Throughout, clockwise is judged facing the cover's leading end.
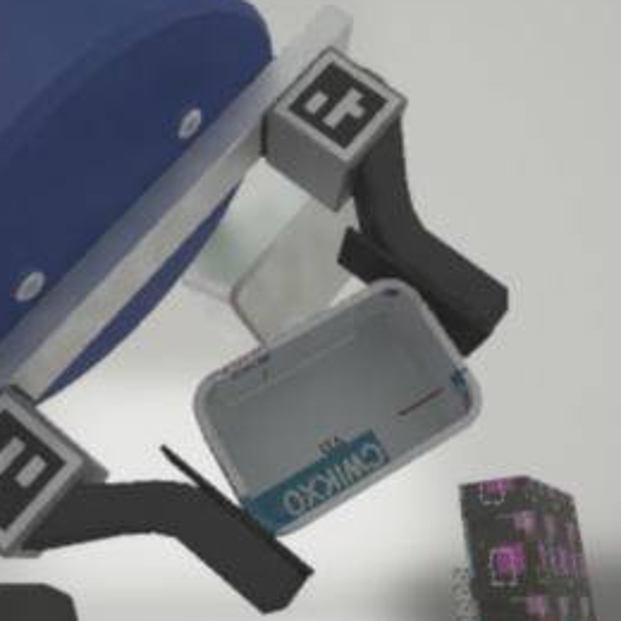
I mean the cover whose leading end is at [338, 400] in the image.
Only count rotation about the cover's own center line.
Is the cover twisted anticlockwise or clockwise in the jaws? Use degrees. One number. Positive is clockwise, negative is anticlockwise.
21
